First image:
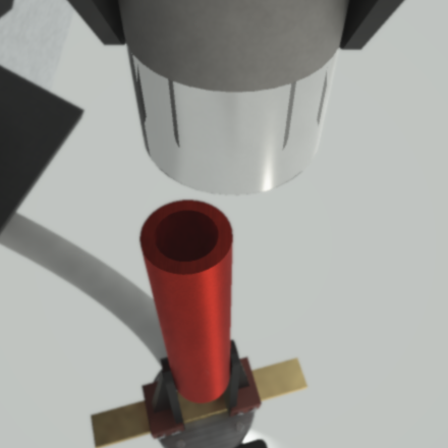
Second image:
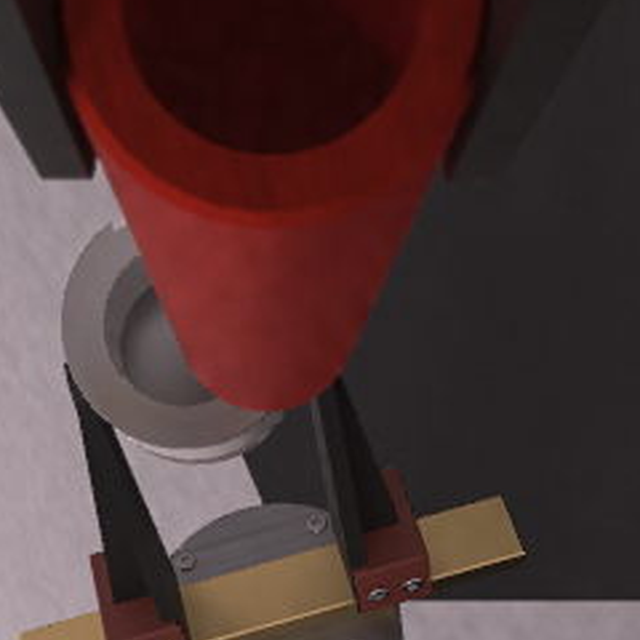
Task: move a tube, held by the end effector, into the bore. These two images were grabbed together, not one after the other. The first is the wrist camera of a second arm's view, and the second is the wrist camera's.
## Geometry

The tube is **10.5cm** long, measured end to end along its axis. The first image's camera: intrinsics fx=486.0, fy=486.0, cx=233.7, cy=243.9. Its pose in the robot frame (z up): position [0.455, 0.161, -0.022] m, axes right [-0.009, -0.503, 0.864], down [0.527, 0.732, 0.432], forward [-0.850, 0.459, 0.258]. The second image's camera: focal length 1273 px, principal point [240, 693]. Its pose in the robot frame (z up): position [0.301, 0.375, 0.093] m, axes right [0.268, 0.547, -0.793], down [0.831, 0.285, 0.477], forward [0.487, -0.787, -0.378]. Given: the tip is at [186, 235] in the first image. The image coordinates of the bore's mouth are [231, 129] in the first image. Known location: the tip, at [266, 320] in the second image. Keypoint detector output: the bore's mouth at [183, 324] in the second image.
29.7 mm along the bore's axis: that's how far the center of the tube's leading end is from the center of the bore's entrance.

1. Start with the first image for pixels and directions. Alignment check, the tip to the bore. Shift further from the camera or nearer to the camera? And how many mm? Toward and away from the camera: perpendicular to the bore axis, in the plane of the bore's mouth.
further, 7.0 mm
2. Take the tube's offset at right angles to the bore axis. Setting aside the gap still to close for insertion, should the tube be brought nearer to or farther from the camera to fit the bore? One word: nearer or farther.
farther
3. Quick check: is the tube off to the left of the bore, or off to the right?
It's off to the left.
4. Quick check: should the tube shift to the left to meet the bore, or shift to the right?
It should shift to the right.
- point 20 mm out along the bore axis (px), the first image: [230, 189]
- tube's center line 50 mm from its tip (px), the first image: [195, 319]
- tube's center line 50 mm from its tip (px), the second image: [268, 232]
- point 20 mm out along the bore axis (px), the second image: [174, 300]
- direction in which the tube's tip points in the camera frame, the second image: [0.02, -0.12, 0.99]
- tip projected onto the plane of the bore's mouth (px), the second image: [266, 351]
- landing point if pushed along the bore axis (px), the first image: [177, 153]
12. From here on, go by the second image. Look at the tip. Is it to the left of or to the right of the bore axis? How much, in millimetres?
right, 13.3 mm
